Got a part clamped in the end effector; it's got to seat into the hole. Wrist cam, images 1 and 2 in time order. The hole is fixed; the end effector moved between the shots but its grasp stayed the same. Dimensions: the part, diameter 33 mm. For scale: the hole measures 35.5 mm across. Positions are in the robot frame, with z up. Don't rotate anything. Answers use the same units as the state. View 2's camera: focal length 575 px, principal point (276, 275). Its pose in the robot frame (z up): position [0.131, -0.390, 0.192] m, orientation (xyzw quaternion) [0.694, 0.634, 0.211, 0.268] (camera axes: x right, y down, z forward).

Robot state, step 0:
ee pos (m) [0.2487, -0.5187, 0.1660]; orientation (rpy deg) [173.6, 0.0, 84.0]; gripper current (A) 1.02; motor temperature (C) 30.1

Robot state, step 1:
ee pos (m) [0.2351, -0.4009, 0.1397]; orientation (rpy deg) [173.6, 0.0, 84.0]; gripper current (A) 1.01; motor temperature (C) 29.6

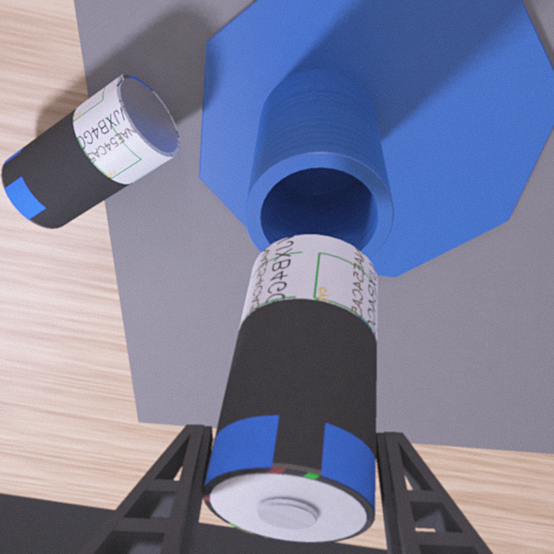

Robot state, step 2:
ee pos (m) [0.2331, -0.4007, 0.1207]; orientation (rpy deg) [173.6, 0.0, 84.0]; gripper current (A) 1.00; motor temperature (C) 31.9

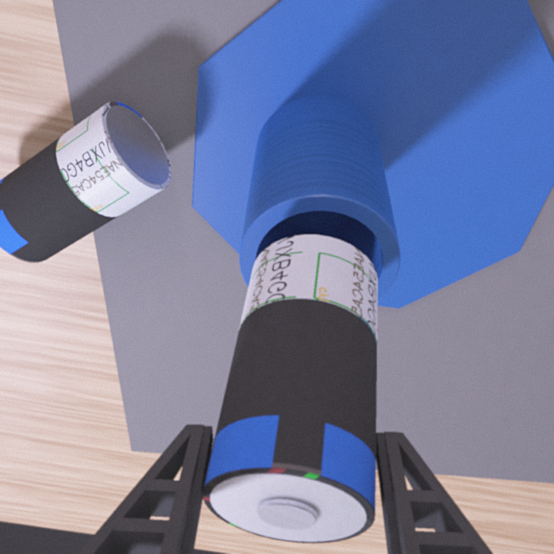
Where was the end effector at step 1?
[0.2351, -0.4009, 0.1397]
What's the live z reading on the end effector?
0.1207 m
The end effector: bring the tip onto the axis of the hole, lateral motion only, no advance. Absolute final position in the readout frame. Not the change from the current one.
[0.2354, -0.3995, 0.1207]
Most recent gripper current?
1.00 A
